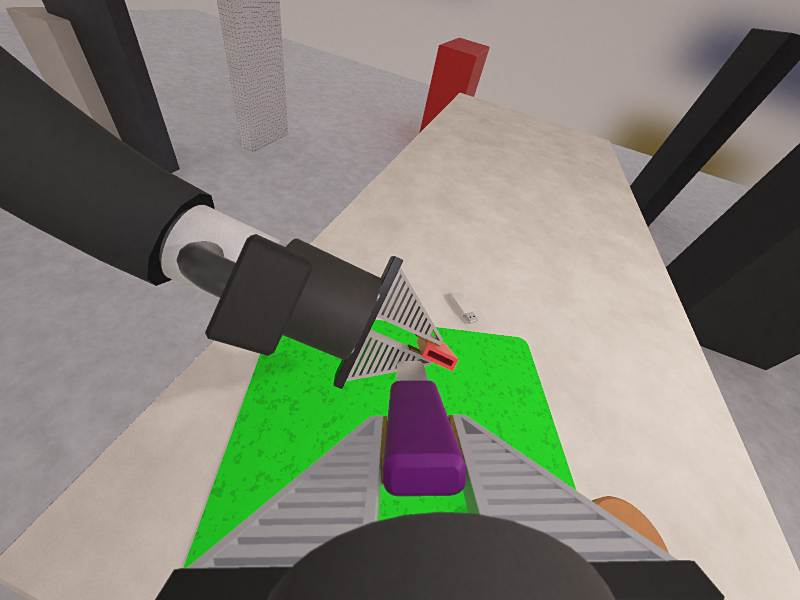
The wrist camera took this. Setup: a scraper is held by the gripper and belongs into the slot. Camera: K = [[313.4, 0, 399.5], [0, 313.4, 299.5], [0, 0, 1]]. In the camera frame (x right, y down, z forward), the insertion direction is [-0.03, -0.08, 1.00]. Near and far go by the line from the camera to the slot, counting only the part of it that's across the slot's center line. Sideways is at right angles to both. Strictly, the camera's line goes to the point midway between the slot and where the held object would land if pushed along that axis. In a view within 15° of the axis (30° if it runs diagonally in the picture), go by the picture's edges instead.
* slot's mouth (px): [440, 358]
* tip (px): [409, 361]
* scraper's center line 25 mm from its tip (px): [411, 374]
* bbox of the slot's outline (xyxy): [426, 349, 453, 366]
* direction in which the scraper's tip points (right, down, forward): [0.00, -0.05, 1.00]
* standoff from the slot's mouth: 8.8 mm
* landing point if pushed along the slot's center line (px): [408, 357]
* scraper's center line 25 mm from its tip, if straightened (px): [412, 376]
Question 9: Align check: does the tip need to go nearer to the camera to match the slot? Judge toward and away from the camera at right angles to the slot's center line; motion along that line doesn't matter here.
no
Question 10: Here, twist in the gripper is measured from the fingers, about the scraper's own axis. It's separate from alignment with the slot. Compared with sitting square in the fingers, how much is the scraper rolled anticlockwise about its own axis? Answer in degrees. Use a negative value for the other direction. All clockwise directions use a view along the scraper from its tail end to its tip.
0
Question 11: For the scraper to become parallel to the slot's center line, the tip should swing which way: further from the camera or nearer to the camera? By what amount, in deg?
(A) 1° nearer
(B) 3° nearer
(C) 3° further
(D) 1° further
B
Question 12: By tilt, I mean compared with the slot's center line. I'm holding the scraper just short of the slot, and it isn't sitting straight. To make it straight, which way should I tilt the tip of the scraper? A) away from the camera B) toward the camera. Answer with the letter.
B
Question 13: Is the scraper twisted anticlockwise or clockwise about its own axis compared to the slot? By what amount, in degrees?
anticlockwise, 27°
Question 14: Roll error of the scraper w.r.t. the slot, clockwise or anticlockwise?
anticlockwise
